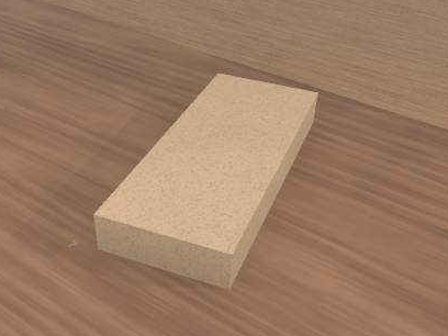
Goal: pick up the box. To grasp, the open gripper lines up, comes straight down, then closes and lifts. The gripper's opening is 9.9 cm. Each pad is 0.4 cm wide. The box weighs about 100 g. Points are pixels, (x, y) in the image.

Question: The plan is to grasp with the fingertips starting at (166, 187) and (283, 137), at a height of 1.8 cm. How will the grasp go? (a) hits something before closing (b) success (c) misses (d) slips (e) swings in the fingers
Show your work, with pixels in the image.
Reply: Way in: a finger hits the box at (162, 175).
Answer: a
